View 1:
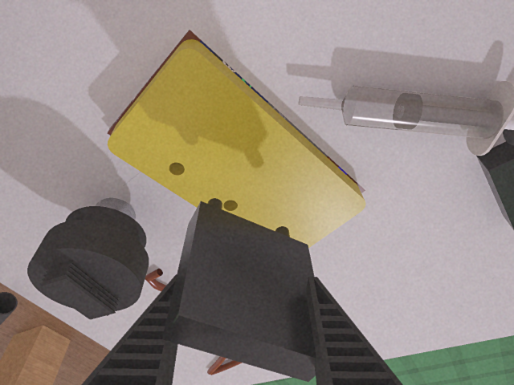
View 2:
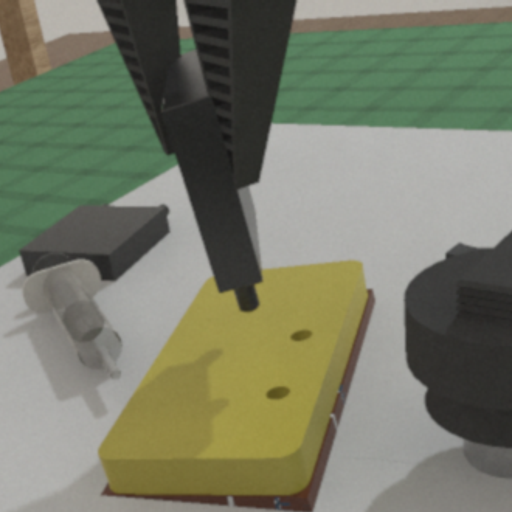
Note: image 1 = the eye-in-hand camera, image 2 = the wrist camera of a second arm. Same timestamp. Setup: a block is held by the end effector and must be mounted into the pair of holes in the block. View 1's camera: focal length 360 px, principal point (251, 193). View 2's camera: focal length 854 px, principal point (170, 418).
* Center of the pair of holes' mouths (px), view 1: (204, 188)
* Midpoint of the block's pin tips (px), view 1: (249, 217)
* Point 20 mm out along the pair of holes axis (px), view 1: (202, 213)
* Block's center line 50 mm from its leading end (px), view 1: (249, 301)
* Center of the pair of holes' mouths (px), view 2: (290, 362)
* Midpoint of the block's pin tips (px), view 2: (247, 281)
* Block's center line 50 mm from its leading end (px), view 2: (206, 139)
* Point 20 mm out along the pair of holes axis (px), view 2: (278, 308)
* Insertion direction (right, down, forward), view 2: [0.25, 0.82, 0.51]
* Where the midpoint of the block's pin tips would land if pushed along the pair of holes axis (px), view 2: (261, 339)
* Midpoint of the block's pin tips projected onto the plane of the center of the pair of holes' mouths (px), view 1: (247, 189)
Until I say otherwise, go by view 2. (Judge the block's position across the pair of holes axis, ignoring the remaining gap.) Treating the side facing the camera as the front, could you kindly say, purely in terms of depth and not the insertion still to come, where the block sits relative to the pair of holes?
Behind it
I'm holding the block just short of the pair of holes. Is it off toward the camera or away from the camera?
It's off away from the camera.
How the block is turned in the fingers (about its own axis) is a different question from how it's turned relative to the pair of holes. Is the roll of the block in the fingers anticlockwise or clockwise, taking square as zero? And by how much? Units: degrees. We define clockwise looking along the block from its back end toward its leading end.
Clockwise, 26°
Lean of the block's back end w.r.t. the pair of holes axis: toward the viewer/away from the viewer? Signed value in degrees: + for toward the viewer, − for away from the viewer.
4
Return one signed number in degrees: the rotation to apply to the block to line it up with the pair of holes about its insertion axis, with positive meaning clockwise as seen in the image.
16
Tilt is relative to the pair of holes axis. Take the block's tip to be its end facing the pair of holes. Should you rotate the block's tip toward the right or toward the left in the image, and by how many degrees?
Toward the left, 3°
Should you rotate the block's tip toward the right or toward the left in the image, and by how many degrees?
Toward the left, 3°
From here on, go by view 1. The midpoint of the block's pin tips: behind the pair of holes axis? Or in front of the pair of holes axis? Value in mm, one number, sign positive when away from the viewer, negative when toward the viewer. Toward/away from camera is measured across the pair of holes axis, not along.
0
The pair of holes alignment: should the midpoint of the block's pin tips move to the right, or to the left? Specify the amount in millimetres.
Left, 22 mm
